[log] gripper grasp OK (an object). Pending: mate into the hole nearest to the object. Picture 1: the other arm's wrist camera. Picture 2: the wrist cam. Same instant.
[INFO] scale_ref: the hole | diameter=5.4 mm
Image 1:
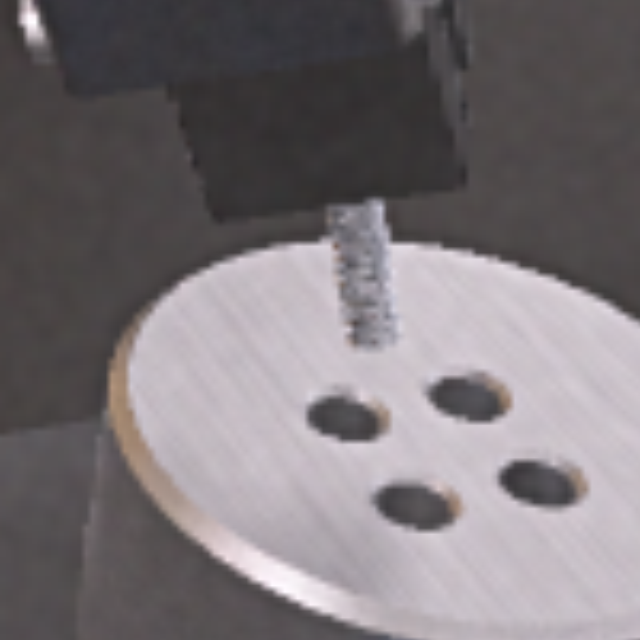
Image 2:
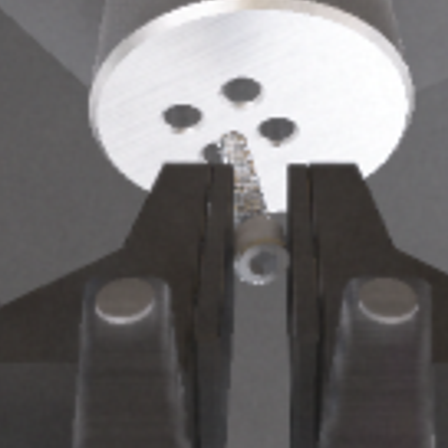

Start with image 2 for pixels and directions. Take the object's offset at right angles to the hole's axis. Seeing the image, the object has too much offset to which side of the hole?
The left
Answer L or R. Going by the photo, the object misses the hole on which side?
L
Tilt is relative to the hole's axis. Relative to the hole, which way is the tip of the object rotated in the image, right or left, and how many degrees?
Left, 8 degrees
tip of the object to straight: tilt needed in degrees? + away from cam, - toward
-16°
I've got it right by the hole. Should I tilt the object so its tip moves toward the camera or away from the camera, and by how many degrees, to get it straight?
Tip toward the camera, 16°
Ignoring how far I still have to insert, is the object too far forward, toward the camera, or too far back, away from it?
It's too far back.
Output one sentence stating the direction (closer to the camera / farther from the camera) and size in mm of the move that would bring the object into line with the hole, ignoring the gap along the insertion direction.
Move it 0.9 mm closer to the camera.
